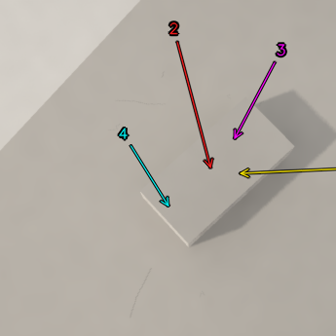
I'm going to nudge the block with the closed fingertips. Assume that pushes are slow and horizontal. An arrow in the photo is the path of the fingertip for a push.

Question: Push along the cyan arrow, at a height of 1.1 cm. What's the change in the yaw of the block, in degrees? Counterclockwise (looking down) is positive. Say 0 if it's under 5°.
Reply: 32

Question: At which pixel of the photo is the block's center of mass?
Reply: (217, 172)

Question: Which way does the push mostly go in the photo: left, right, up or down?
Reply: down

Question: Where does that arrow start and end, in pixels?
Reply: From (130, 145) to (168, 205)
